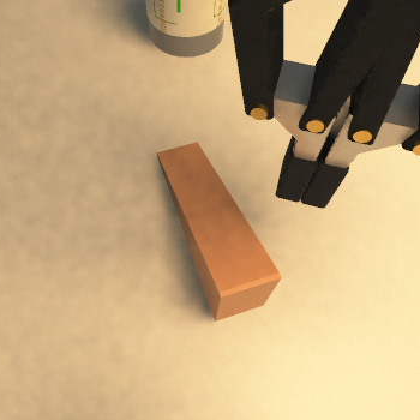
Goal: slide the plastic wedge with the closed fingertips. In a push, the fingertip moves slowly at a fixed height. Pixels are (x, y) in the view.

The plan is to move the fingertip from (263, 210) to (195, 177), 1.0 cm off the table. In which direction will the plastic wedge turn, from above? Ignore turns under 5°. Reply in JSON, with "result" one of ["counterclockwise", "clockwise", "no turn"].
{"result": "counterclockwise"}
